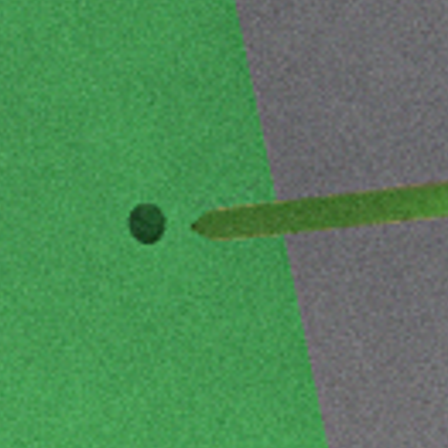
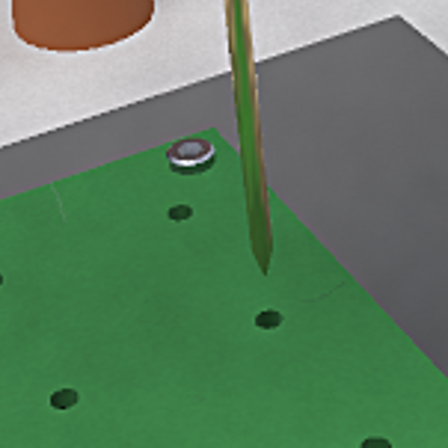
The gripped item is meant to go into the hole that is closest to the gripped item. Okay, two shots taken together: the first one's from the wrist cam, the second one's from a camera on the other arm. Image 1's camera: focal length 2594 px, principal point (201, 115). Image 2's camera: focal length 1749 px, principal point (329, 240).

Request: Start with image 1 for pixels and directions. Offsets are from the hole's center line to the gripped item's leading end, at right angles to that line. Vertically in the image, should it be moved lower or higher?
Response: Higher
